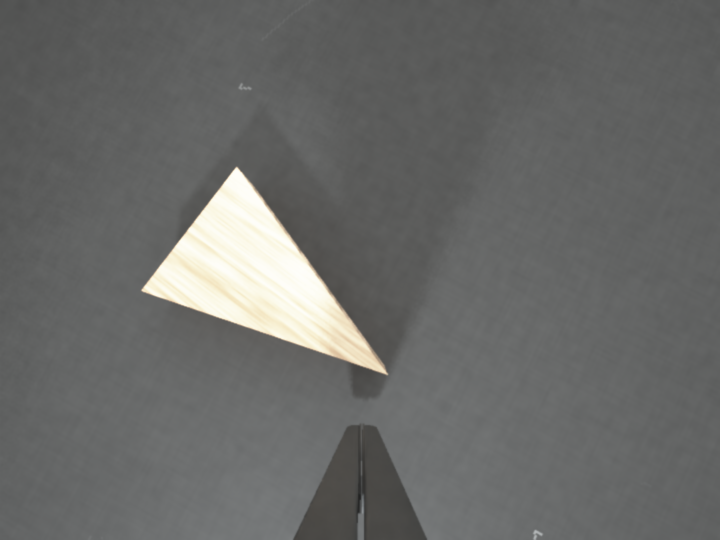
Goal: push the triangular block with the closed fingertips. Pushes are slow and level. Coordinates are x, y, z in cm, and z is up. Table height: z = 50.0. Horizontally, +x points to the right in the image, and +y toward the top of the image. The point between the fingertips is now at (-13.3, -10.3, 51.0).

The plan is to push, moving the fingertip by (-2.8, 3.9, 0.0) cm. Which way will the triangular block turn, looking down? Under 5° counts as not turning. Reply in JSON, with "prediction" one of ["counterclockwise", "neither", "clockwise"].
{"prediction": "counterclockwise"}
